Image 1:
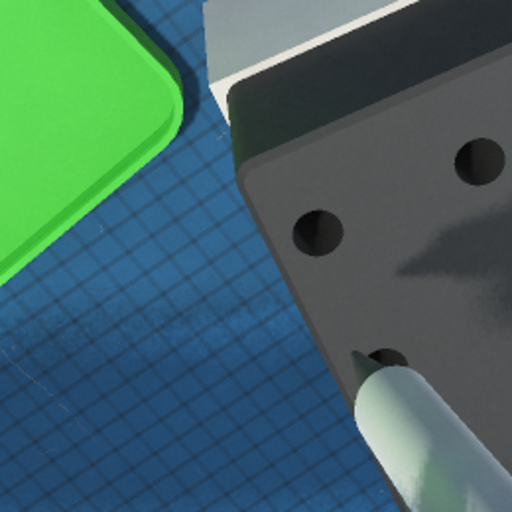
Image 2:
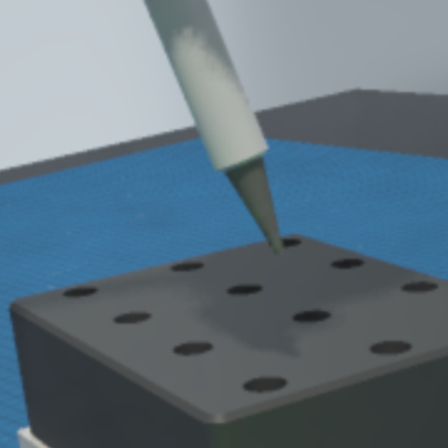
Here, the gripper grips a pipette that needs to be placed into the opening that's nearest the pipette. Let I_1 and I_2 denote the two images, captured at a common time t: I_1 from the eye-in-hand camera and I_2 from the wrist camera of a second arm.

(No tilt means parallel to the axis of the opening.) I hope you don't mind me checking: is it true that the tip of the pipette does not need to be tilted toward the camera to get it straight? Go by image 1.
No

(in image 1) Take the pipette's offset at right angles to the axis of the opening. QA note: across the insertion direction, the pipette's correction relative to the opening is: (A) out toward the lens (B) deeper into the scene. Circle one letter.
A

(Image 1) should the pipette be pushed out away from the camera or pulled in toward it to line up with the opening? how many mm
pulled in toward the camera, 7.3 mm

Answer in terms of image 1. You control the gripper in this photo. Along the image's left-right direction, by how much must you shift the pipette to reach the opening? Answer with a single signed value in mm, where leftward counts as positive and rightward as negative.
+1.1 mm

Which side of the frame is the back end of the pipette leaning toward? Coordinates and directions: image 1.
Right

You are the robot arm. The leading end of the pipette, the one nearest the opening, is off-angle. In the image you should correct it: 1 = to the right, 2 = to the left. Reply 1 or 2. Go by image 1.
1

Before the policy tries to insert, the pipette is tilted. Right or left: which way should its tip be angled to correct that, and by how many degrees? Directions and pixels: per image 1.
Right, 10 degrees
